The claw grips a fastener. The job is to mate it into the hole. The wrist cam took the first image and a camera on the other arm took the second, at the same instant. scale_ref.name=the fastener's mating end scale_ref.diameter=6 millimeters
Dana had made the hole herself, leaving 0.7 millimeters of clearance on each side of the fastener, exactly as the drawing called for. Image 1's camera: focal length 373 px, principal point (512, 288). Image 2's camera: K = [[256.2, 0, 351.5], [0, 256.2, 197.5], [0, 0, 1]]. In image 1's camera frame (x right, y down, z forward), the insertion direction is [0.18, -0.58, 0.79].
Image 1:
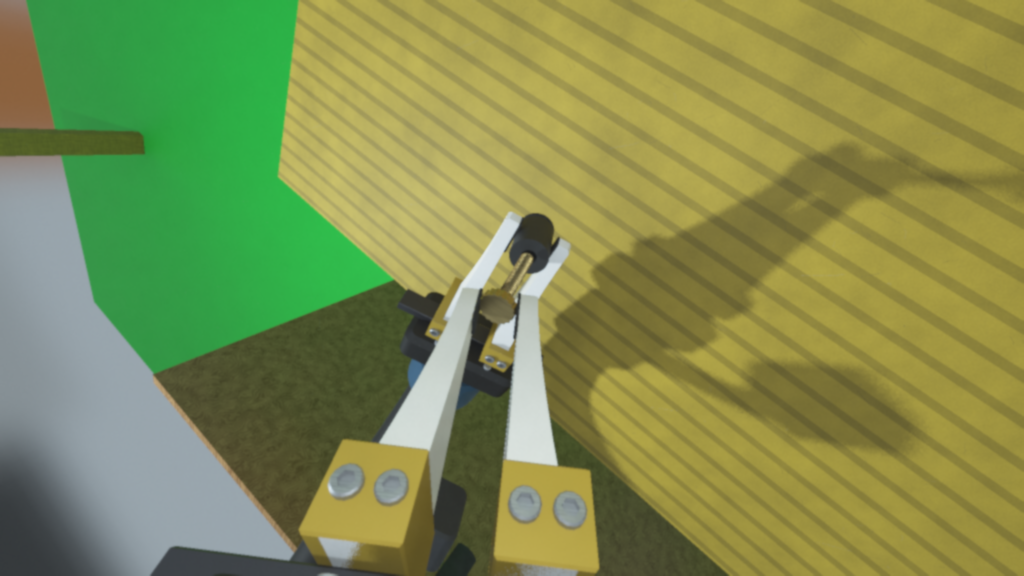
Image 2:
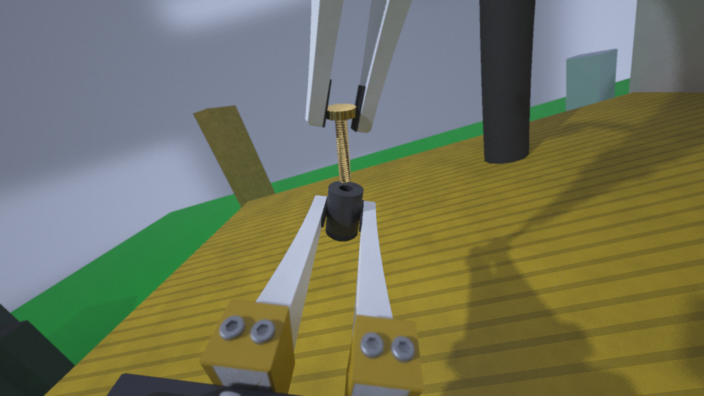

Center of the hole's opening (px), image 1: (528, 257)
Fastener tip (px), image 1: (527, 258)
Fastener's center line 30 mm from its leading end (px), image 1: (503, 298)
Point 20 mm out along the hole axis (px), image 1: (522, 282)
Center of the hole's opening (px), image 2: (346, 188)
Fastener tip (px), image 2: (345, 180)
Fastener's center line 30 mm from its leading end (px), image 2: (341, 123)
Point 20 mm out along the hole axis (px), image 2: (349, 151)
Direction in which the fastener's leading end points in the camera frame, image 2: [0.05, 0.84, 0.54]
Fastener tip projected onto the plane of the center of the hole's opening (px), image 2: (344, 187)
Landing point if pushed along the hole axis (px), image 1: (528, 254)
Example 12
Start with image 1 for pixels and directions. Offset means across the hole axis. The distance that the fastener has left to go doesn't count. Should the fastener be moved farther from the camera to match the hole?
Yes
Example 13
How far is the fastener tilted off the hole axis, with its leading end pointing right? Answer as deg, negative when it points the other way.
9
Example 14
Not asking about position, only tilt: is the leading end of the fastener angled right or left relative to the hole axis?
Right
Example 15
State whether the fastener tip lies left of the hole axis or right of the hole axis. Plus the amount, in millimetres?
Left, 0.6 mm
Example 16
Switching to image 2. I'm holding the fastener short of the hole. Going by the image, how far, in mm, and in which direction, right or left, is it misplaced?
0.8 mm, left
